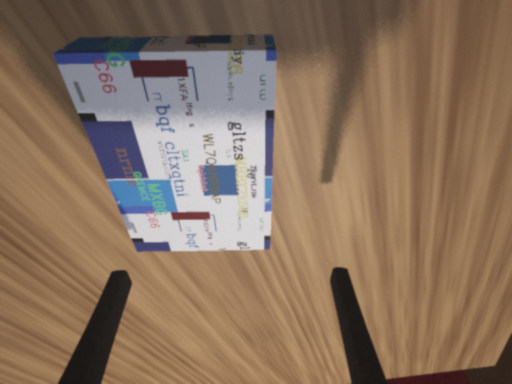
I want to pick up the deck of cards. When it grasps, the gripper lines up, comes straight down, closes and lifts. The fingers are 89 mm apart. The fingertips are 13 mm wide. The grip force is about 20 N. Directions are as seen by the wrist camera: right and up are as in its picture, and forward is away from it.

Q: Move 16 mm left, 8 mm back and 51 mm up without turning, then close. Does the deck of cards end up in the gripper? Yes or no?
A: Yes

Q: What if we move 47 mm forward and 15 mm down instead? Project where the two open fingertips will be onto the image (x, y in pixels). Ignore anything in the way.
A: (162, 280) and (311, 278)

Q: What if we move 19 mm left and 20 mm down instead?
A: (85, 322) and (287, 319)

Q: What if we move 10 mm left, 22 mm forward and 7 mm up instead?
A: (128, 250) and (301, 248)

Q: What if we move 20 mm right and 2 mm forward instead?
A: (177, 275) and (375, 272)

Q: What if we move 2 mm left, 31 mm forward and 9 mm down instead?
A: (150, 276) and (313, 274)
